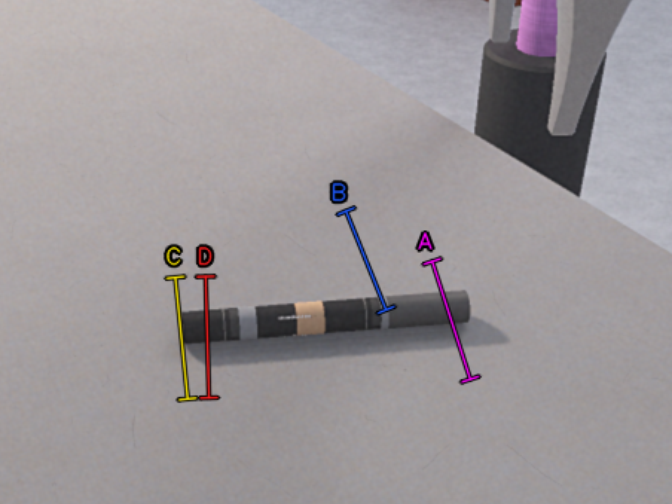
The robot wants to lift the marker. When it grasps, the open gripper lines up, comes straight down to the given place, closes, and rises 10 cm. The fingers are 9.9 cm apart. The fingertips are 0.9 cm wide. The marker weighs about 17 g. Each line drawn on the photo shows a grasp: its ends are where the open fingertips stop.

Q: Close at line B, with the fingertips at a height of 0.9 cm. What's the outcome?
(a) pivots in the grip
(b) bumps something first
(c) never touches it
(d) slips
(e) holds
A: b
